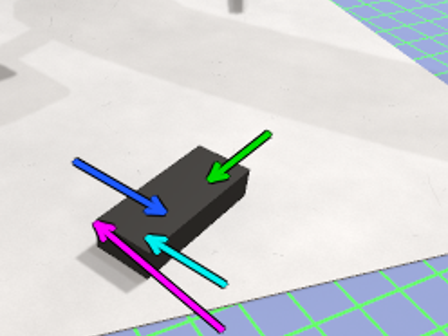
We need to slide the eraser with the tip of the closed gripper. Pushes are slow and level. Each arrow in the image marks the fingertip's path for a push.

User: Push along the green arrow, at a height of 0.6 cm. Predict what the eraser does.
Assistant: It slides along with almost no turn.
